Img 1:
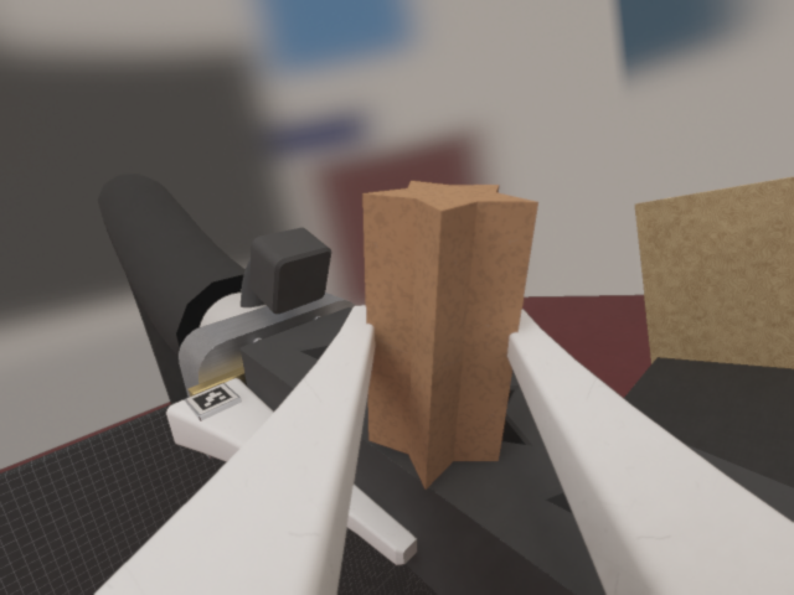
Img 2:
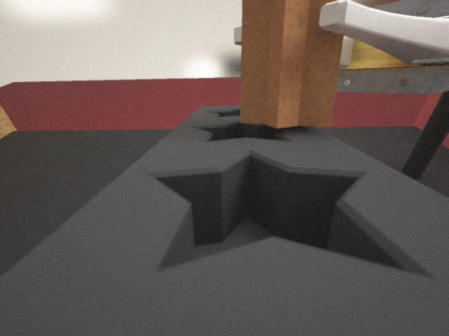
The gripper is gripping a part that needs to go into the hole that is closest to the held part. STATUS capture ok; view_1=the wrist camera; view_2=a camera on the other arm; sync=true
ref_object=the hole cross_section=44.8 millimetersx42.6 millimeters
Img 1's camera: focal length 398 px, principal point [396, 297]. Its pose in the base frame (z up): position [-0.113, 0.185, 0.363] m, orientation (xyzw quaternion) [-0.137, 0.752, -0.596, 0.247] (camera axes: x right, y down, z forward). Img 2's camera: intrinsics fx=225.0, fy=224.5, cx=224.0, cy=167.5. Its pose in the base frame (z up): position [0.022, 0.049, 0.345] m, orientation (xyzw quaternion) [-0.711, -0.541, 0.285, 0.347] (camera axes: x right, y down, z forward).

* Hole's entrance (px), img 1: [460, 407]
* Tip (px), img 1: [434, 435]
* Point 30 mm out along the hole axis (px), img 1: [463, 324]
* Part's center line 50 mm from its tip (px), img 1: [444, 273]
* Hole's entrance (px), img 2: [243, 129]
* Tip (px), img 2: [284, 122]
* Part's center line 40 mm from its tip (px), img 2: [292, 13]
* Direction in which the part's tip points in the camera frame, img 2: [0.00, 0.95, 0.30]
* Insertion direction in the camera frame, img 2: [0.01, 0.93, 0.36]
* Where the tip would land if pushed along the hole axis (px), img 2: [283, 127]
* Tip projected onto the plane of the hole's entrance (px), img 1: [434, 440]
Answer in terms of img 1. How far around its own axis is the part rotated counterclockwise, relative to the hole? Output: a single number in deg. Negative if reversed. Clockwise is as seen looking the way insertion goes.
+15
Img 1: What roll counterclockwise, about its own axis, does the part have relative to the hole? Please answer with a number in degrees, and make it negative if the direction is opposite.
+15
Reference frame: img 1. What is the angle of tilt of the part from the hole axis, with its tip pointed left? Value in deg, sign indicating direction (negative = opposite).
+3
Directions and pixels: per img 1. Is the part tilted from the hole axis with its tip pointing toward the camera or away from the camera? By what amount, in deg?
Away, 3 deg
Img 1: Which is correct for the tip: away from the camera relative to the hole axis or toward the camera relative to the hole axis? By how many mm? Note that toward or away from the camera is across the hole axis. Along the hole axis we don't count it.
Toward, 16.1 mm
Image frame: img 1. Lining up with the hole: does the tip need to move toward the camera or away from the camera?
Away
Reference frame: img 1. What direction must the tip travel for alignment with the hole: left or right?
Right
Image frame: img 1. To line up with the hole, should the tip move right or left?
Right
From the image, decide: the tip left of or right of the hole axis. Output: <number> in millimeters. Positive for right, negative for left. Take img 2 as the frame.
+16.7
